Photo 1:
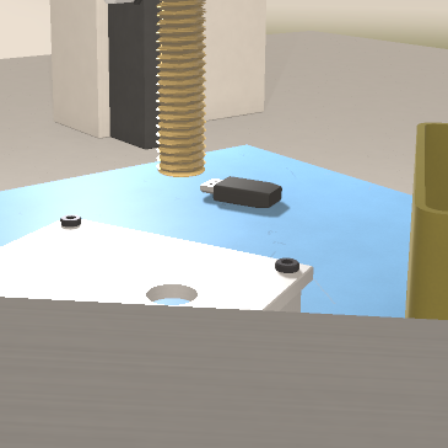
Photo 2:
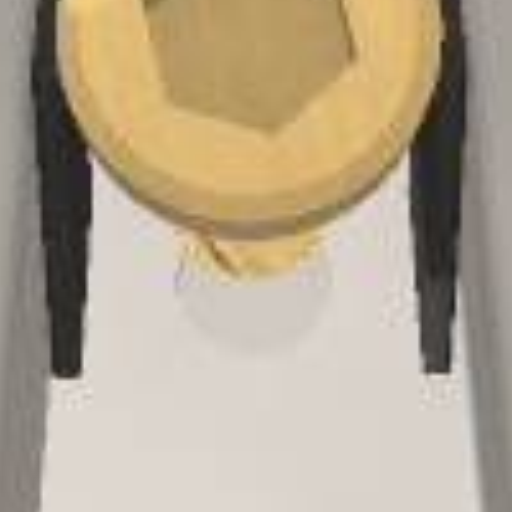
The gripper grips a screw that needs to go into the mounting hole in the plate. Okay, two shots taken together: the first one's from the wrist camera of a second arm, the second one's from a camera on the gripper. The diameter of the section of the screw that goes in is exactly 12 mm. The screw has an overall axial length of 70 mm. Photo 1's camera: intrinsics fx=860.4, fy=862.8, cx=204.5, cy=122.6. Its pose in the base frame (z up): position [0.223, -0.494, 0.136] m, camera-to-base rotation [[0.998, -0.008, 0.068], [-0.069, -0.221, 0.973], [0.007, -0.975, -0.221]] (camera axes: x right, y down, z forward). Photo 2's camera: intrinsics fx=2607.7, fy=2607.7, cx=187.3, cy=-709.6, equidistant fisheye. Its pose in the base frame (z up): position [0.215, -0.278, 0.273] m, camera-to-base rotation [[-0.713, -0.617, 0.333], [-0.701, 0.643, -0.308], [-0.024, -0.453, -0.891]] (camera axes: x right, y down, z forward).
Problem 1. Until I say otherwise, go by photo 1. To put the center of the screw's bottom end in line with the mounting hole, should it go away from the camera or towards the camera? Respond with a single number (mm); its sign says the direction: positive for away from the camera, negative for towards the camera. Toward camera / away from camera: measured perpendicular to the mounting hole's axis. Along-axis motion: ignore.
1.9
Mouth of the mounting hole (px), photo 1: (171, 294)
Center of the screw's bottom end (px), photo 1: (181, 170)
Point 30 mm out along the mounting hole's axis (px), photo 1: (171, 179)
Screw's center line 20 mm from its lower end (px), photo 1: (181, 89)
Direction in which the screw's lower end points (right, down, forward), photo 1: [-0.01, 0.98, 0.22]
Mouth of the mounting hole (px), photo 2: (254, 281)
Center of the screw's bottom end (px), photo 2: (250, 202)
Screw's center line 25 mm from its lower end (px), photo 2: (250, 156)
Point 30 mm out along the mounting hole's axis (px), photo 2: (254, 246)
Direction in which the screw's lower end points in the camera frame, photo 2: [0.02, 0.45, 0.89]
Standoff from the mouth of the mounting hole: 32.7 mm
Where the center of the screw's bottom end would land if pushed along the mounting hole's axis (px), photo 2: (250, 248)
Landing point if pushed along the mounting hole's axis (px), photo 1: (181, 297)

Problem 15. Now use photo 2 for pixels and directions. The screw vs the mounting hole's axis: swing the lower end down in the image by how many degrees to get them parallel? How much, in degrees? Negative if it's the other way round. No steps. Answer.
0.0
